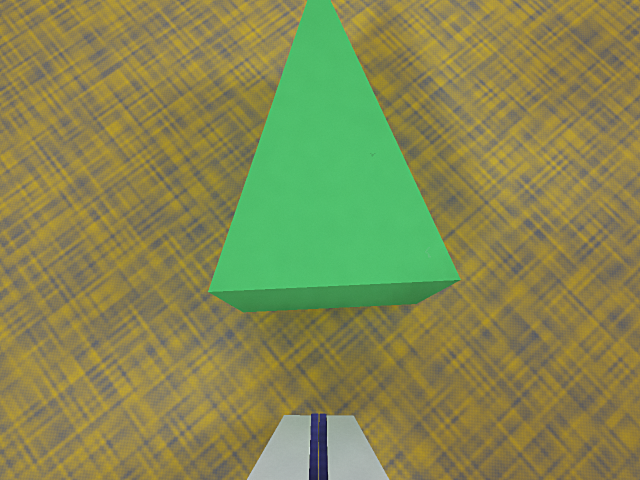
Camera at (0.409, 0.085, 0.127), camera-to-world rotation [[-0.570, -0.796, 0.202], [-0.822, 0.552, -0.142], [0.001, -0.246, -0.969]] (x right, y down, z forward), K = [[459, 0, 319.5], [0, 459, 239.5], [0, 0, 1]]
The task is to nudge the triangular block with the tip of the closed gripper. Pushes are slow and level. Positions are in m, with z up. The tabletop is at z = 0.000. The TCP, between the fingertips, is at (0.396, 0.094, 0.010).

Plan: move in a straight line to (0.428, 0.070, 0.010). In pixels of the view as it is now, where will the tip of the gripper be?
(326, 260)

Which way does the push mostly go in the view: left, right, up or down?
up

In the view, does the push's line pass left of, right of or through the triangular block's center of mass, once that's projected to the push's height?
Through it

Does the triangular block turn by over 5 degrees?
No

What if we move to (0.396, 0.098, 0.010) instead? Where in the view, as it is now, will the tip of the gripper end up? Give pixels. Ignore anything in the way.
(304, 436)

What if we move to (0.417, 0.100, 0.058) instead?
(203, 369)
